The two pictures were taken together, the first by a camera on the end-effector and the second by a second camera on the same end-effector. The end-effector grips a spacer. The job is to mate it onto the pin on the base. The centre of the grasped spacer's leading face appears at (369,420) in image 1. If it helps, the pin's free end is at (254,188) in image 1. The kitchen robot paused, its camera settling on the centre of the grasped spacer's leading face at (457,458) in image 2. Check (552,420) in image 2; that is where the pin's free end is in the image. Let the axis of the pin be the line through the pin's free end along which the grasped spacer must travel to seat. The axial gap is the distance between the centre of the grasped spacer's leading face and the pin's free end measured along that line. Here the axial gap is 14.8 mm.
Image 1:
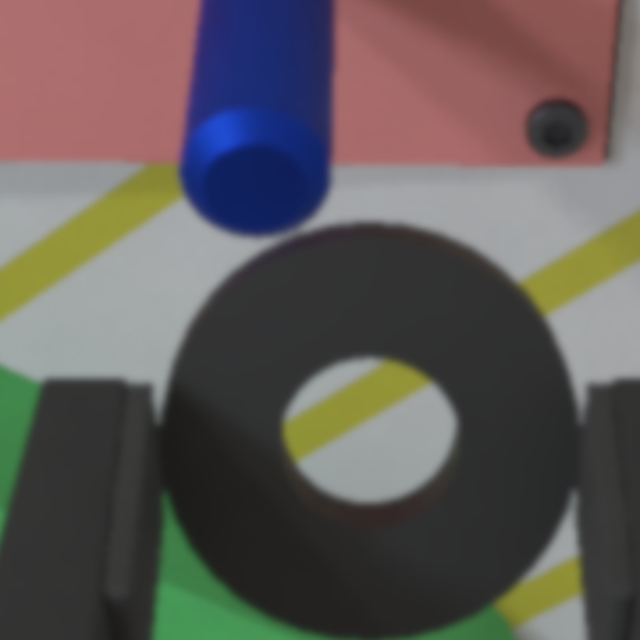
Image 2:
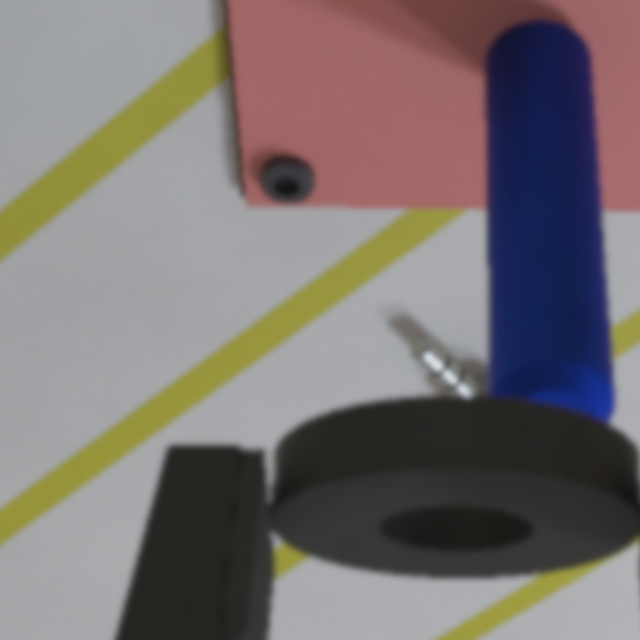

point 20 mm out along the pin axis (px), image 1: (243,337)
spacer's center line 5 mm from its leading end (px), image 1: (369,440)
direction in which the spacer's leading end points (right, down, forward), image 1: [-0.01, -0.25, 0.97]
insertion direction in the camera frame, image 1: [0.00, -0.59, 0.81]
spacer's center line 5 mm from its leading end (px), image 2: (457,514)
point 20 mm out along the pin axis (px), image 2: (559,590)
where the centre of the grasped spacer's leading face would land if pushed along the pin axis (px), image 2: (457,334)
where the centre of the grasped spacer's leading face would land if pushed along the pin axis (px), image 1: (368,308)
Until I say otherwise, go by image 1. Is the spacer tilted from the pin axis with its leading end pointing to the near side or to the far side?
far side
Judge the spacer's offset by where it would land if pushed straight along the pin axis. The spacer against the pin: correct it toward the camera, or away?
toward the camera
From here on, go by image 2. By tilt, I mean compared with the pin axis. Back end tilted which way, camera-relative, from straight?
Away from the camera.
